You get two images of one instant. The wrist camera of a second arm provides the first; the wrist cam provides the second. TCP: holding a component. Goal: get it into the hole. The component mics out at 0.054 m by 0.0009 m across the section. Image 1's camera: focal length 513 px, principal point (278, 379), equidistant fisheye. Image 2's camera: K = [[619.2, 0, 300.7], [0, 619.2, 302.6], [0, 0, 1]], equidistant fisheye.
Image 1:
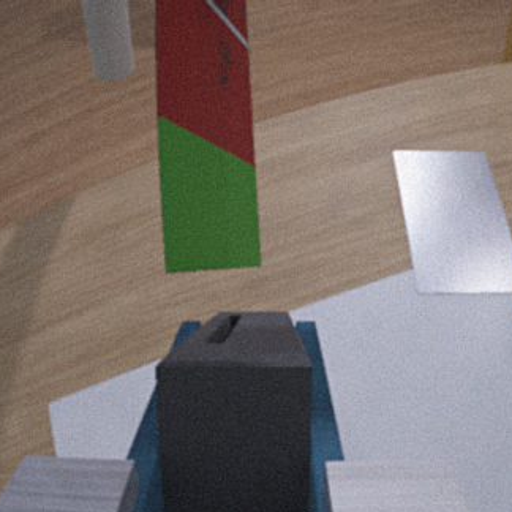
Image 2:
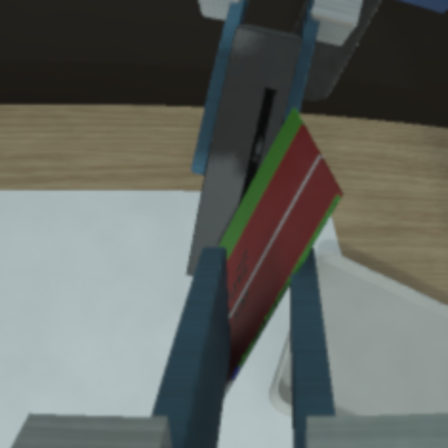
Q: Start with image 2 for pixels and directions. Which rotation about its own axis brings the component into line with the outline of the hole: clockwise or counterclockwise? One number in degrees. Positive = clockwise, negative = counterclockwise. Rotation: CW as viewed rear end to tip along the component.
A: -15

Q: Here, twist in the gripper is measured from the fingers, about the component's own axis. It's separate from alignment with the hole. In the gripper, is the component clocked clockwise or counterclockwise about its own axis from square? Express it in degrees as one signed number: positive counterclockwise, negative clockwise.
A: -29

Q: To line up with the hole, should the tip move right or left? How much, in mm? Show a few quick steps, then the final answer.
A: Tip at (250, 187), hole at (250, 176)
Gap along the axis ≈ 11.9 mm
Pushed straight in, it lands at (252, 177)
Its miss has a component of 1.6 px right
Scale that way ≈ 3.19 px/mm
Offset = 1.6 / 3.19 = 0.5 mm
Answer: Left, 0.5 mm

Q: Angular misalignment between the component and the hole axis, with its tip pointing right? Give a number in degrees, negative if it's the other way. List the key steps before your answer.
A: Tip at (250, 187)
50 mm back along its center line: (255, 251)
If it were straight, that would be at (239, 249)
The difference has a component of 15.0 px right
At about 4.54 px/mm, that's 15.0 / 4.54 = 3.3 mm
Its rear end leans asin(3.3 / 50) = 4° that way, so its tip points left
Answer: -4
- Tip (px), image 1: (224, 269)
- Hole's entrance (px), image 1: (227, 324)
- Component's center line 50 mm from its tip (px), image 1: (212, 49)
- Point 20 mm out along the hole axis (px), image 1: (227, 230)
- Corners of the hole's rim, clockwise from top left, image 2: (265, 87), (276, 90), (238, 258), (228, 256)
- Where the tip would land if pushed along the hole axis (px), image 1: (224, 324)

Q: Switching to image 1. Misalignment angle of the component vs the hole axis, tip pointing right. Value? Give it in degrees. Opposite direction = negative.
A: 4

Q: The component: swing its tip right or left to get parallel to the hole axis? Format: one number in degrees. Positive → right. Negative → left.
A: -4
